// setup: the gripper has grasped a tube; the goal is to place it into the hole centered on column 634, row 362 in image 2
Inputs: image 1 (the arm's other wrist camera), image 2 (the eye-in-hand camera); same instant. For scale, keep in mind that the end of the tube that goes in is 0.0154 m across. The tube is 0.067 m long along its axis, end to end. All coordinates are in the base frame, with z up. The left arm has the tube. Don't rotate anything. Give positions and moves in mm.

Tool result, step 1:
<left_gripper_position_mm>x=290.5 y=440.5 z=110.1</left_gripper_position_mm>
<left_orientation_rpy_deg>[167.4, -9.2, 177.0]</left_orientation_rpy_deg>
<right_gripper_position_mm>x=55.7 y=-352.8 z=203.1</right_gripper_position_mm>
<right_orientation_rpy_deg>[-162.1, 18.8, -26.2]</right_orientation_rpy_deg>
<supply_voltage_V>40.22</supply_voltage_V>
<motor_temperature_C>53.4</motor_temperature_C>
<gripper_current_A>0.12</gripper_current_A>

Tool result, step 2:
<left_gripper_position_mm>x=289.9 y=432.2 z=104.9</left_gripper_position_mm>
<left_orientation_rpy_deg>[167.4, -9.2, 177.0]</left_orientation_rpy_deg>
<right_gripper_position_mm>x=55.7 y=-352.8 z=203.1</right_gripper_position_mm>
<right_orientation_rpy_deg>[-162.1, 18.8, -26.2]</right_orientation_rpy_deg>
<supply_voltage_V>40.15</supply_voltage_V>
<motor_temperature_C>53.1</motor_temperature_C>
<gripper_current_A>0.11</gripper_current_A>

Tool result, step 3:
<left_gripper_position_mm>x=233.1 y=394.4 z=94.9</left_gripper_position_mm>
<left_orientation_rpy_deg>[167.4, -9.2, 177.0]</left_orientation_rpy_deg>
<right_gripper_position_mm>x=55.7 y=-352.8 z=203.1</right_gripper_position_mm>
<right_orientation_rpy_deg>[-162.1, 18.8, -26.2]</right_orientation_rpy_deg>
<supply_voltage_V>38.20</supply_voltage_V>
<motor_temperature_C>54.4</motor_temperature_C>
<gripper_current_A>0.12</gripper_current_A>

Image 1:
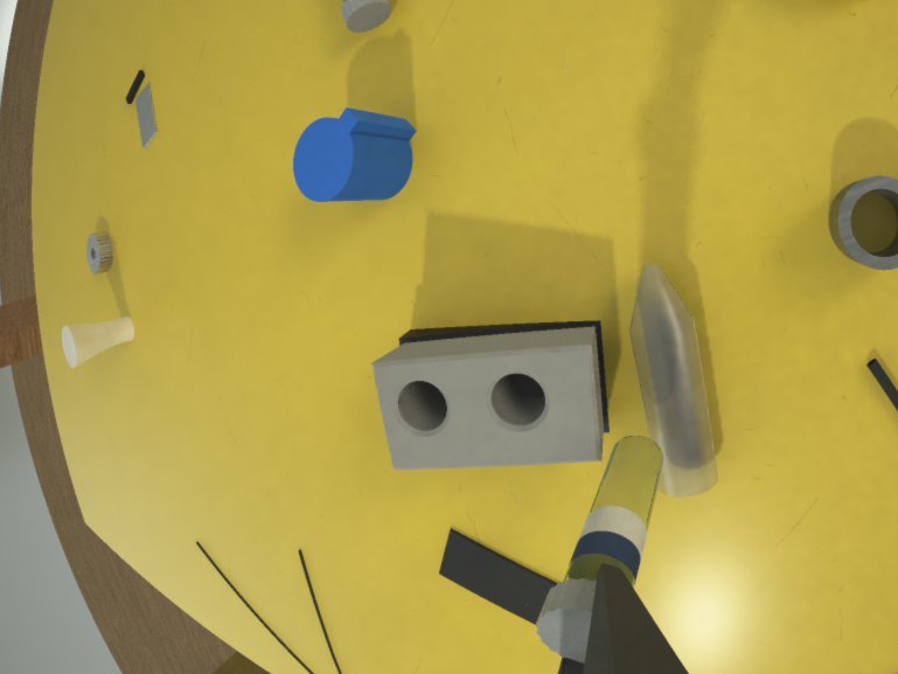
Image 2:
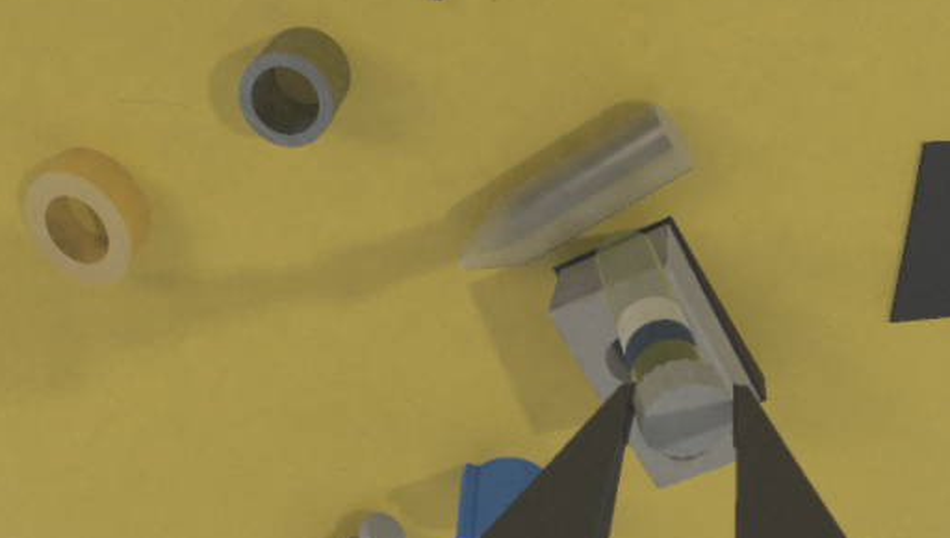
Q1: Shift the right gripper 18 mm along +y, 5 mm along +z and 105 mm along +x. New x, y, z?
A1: x=160.7 y=-334.8 z=208.1
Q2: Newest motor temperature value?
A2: 54.4 C
